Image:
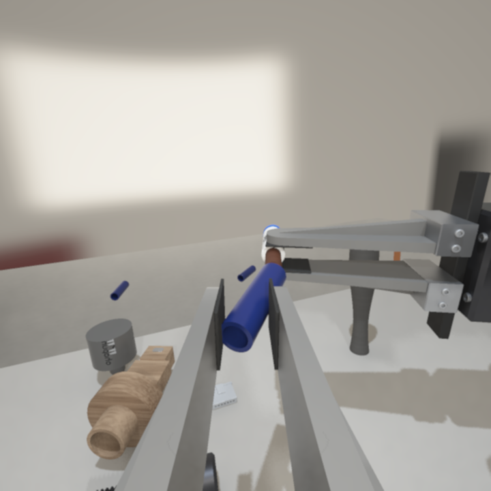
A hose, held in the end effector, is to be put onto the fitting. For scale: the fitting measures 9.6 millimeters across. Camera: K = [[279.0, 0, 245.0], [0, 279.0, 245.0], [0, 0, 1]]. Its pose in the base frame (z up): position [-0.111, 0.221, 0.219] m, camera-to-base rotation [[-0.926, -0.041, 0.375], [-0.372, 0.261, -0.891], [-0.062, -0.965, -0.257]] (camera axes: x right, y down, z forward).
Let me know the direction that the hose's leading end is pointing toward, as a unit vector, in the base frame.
[-0.01, -0.99, 0.12]
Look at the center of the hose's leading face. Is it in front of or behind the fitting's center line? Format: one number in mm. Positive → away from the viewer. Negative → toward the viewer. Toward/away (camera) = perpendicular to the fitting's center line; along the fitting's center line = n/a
-0.1
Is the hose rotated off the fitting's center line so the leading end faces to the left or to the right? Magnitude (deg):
Right, 17 degrees
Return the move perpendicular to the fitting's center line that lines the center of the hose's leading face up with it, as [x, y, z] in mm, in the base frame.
[-0.1, 0.0, -0.1]
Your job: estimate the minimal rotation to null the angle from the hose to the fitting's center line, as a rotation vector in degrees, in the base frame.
[4, 2, 17]
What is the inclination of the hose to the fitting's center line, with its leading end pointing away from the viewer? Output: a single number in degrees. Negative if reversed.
-5
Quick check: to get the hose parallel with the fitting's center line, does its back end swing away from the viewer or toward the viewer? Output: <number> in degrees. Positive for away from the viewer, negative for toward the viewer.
-5
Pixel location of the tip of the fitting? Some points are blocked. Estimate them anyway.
x=273, y=267
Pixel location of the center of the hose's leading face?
x=273, y=274
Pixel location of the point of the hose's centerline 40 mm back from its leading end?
x=244, y=322
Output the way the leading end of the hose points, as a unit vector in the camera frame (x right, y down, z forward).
[0.37, -0.38, 0.85]
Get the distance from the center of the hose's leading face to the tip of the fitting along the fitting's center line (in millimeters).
9.5 mm
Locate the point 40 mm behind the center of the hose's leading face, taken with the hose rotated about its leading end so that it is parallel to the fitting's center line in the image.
x=274, y=318
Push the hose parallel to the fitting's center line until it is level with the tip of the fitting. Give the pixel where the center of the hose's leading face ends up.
x=273, y=267
